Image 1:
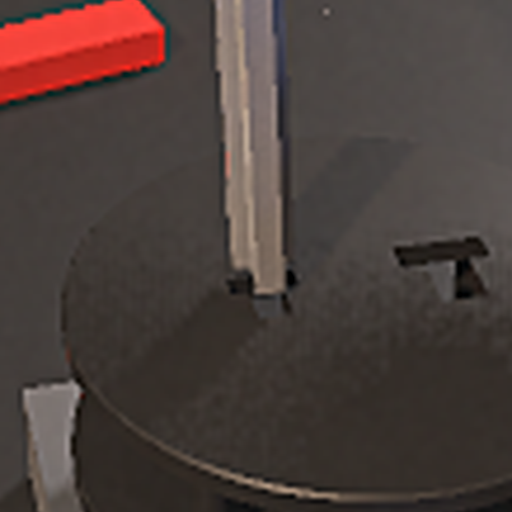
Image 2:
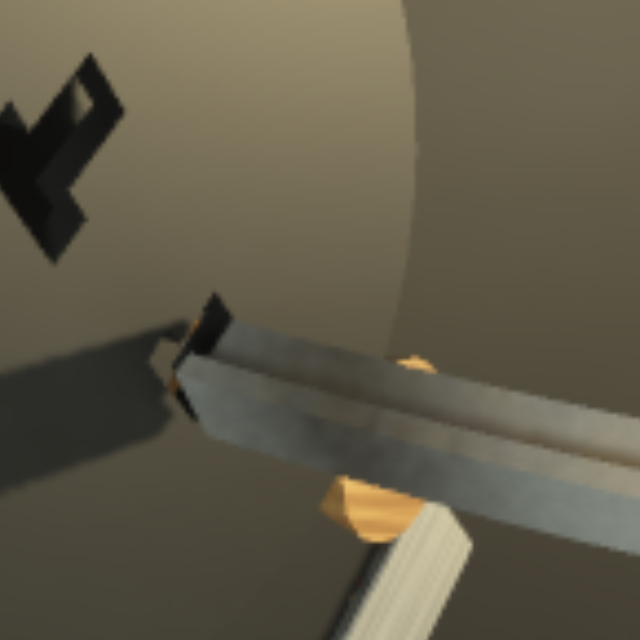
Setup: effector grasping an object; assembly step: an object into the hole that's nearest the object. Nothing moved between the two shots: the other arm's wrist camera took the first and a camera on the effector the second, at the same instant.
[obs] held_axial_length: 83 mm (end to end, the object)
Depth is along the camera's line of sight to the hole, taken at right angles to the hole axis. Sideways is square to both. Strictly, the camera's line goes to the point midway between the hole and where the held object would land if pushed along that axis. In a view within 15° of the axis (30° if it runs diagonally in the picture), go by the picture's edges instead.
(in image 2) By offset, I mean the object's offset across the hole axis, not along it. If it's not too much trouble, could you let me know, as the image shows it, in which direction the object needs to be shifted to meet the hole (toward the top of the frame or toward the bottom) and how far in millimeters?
Toward the top of the frame, 1 mm
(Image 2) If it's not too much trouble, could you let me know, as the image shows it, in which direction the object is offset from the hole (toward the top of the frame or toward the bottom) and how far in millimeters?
Toward the bottom of the frame, 1 mm
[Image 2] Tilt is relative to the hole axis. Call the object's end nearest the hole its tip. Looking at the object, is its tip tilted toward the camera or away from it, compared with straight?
toward
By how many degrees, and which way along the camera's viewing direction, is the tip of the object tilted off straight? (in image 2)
4° toward the camera
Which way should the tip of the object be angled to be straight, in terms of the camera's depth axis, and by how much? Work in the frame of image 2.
Away from the camera, 4°
